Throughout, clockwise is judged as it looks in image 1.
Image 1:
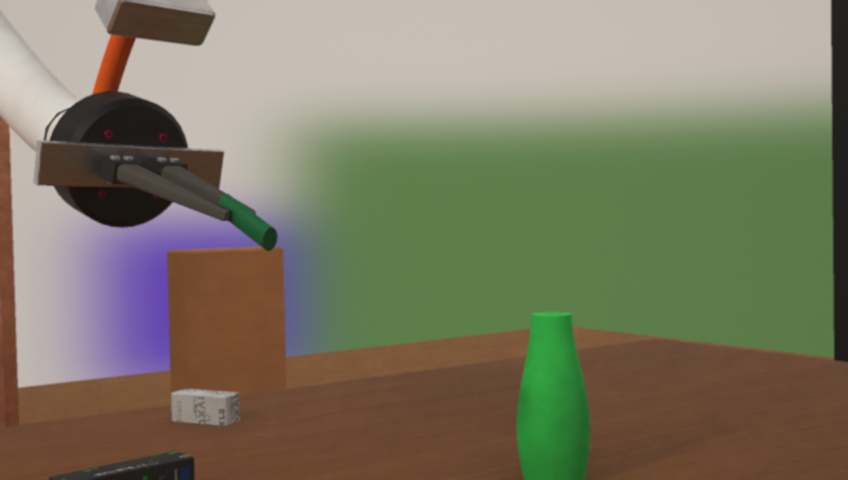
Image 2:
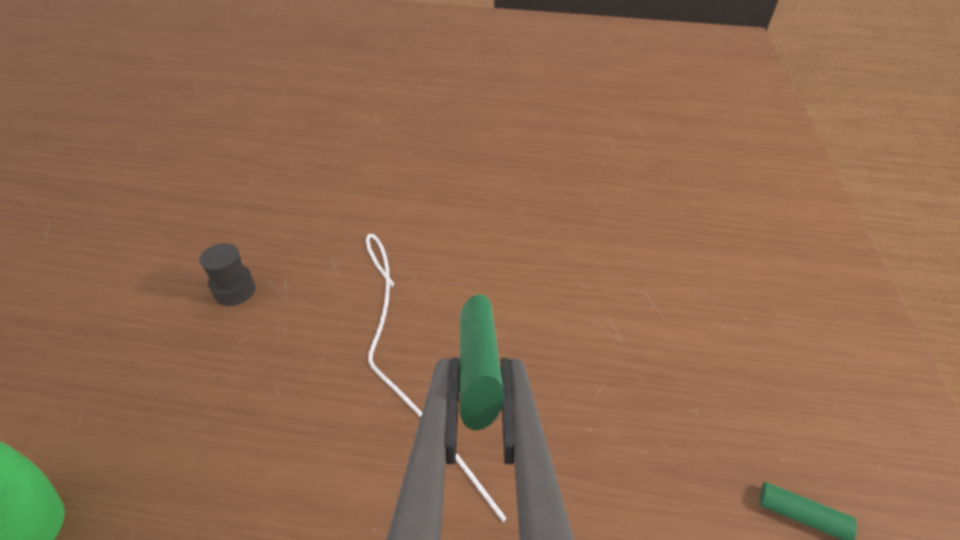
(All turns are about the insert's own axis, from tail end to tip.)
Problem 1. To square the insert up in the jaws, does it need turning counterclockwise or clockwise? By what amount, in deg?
clockwise, 15°

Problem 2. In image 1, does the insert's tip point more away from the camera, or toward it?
toward

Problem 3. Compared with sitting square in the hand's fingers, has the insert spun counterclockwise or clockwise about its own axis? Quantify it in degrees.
counterclockwise, 15°
